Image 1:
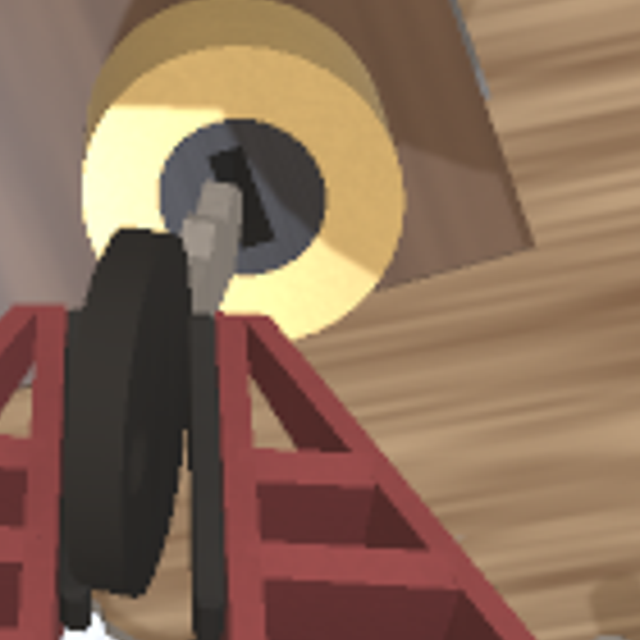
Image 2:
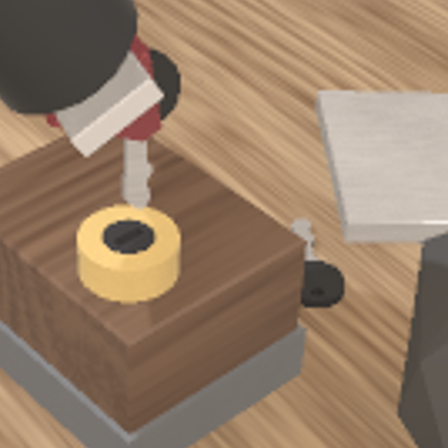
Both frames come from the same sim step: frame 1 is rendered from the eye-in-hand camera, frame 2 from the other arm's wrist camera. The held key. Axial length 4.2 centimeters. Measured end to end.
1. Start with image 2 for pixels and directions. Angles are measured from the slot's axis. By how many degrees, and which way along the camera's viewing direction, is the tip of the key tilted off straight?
14° toward the camera
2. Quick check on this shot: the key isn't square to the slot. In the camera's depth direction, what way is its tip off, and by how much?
Toward the camera, 14°
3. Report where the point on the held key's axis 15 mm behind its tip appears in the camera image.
x=139, y=152
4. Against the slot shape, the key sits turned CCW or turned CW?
CW
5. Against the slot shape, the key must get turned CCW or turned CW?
CCW
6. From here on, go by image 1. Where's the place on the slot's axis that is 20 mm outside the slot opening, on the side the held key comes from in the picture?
x=257, y=336
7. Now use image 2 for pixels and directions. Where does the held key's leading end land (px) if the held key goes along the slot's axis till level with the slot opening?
x=138, y=230
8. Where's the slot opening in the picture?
x=128, y=236
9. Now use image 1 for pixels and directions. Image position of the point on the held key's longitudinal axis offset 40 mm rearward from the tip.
x=102, y=467
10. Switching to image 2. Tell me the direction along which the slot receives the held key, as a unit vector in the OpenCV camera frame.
[0.06, 0.69, 0.72]
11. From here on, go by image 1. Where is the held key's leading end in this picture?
x=226, y=205
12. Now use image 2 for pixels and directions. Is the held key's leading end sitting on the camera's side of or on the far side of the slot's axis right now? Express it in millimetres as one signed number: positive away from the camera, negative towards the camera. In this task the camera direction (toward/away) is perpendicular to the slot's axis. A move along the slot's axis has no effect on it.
3
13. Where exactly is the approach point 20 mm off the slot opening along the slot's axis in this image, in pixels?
x=128, y=175
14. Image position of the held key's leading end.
x=138, y=206
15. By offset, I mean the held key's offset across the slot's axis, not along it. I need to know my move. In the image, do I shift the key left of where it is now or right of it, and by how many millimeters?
Left of it, 3 mm
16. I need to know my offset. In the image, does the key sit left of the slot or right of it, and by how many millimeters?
Right of it, 3 mm
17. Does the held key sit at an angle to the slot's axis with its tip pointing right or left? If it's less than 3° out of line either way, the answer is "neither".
neither
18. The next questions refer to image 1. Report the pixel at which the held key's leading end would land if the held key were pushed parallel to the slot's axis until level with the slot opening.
x=221, y=158
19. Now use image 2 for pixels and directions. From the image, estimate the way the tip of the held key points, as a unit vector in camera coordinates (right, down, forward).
[0.01, 0.85, 0.52]
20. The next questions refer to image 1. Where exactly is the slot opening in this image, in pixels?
x=241, y=197
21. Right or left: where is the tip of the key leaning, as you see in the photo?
right
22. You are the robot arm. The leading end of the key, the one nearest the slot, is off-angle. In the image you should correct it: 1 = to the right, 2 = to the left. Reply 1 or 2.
2
